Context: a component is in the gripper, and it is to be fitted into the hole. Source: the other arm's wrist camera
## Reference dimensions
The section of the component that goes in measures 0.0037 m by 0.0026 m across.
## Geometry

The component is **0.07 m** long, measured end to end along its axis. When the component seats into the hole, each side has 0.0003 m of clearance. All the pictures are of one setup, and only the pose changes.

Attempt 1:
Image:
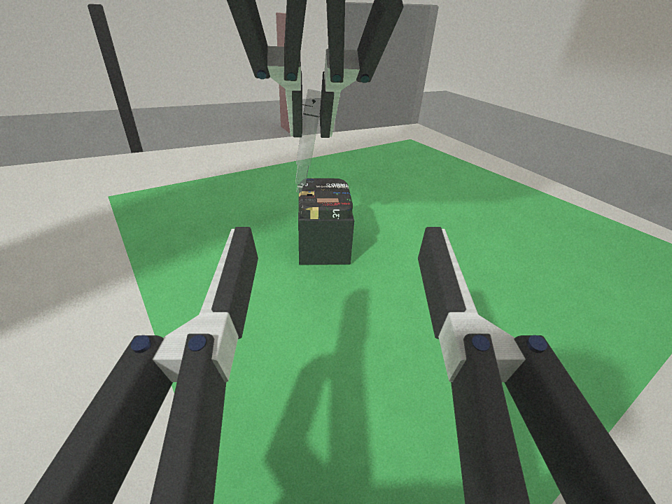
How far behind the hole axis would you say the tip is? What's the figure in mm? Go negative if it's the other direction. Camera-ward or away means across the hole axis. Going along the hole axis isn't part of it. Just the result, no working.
-3.1
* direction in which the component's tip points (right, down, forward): [-0.20, 0.80, 0.56]
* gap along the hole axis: 3.5 mm

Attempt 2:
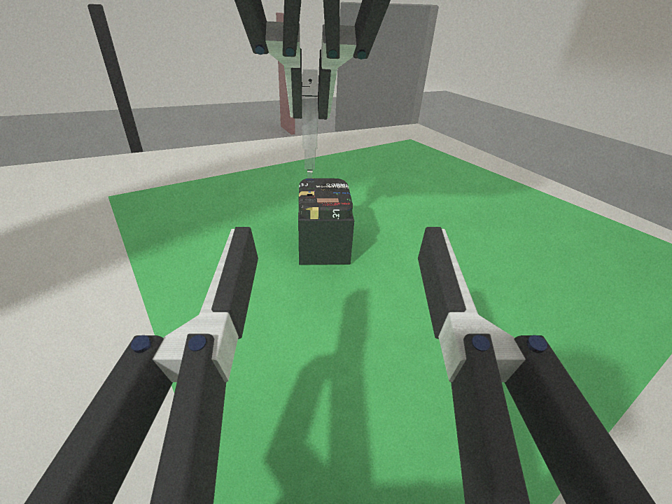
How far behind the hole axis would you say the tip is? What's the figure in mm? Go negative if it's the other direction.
0.0
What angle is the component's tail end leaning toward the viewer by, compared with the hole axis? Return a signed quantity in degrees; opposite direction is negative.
0.0
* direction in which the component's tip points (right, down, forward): [-0.05, 0.82, 0.58]
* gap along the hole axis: 13.6 mm

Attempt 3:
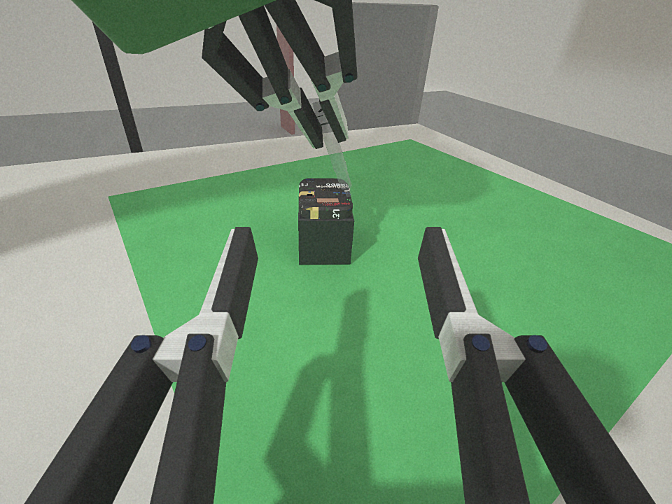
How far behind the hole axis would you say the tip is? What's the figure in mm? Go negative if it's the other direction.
-0.3
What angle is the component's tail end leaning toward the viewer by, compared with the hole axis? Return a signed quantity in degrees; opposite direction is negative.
+0.8
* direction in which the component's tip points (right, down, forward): [0.30, 0.77, 0.56]
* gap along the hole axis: 0.9 mm

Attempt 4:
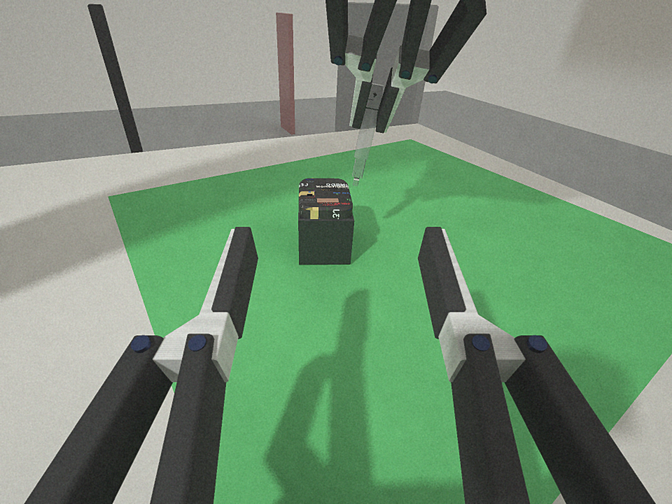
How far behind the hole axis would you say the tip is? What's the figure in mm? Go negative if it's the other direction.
+5.2
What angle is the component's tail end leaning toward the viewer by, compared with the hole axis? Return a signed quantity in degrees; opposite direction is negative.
-0.2
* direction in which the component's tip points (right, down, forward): [-0.17, 0.81, 0.57]
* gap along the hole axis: 7.1 mm

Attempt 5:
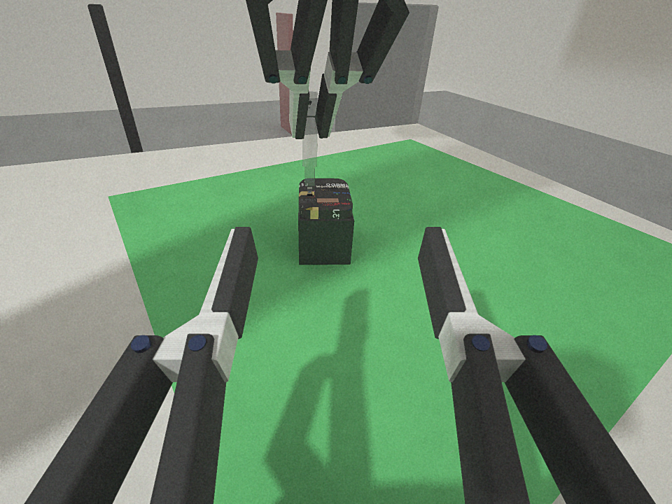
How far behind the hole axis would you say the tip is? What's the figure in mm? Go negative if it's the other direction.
-0.1
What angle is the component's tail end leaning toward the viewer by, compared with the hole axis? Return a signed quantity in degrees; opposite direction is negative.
-0.1
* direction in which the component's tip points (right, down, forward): [-0.05, 0.82, 0.58]
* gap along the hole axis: 1.2 mm

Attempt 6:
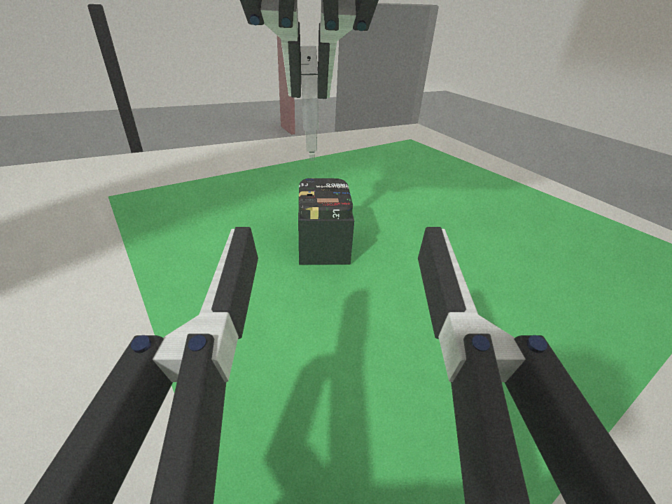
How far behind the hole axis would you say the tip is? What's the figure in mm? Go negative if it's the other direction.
+2.1
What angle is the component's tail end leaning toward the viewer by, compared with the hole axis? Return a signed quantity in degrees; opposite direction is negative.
+3.0
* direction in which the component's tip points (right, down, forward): [-0.01, 0.78, 0.62]
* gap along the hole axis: 26.0 mm
